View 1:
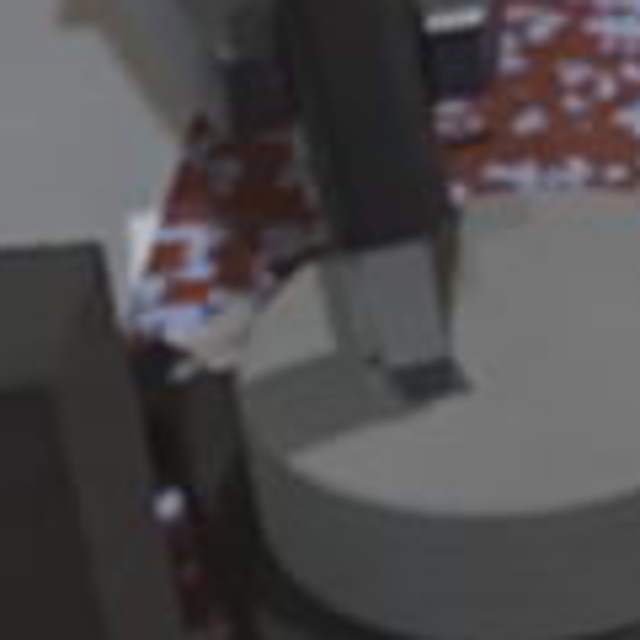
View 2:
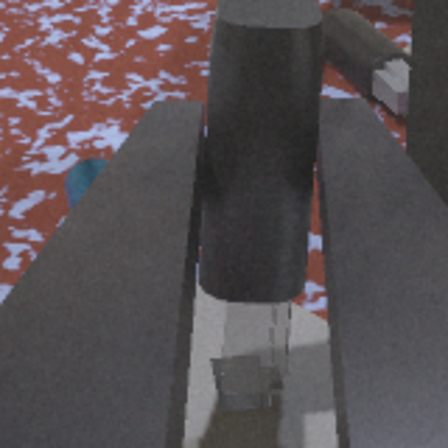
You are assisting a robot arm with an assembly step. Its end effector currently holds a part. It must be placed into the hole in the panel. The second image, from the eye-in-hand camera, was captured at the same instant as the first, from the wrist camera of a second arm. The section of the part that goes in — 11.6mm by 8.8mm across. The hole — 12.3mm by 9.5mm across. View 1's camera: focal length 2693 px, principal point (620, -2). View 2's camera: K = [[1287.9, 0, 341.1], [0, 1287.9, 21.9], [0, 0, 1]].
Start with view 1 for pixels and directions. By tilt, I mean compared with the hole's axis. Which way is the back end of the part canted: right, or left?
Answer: It's canted left.
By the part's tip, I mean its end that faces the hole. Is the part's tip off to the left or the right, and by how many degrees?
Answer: The right, 3°
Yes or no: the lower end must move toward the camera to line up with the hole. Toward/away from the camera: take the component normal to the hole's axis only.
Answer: yes
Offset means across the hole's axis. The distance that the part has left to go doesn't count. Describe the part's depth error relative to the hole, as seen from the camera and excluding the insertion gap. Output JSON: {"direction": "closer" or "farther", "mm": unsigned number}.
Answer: {"direction": "farther", "mm": 2}
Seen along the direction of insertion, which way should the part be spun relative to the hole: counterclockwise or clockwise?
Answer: It should be spun counterclockwise.
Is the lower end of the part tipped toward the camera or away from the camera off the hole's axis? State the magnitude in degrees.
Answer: 1° away
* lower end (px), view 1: (410, 333)
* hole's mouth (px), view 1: (424, 370)
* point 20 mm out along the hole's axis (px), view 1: (400, 209)
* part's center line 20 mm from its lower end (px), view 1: (376, 173)
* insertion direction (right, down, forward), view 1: [0.09, 0.89, 0.45]
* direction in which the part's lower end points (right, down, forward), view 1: [0.14, 0.88, 0.46]
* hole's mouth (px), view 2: (240, 381)
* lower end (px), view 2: (246, 368)
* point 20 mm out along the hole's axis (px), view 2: (240, 260)
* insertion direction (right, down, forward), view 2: [-0.03, 0.93, 0.36]
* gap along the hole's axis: 4 mm
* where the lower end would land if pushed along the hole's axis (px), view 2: (246, 390)
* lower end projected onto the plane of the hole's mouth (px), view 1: (414, 362)
